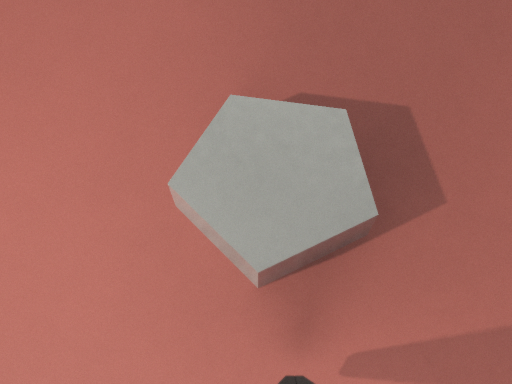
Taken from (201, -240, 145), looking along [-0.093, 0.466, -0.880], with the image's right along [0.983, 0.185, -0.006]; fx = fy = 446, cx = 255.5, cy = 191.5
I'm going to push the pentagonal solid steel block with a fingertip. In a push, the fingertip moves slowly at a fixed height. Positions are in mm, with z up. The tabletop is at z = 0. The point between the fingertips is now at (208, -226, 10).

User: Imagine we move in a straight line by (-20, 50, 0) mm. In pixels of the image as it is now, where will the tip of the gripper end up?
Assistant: (255, 212)

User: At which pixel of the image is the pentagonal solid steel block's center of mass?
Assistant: (275, 181)

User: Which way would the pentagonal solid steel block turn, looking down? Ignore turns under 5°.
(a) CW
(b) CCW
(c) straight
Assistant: a

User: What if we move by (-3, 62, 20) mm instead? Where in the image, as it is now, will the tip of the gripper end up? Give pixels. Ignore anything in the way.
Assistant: (319, 159)
